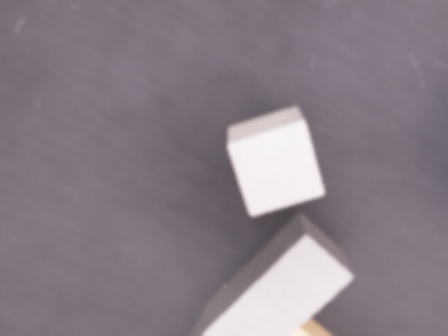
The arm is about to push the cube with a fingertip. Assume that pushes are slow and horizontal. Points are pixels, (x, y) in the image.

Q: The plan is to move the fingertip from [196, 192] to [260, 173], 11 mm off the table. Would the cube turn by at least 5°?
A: Yes.
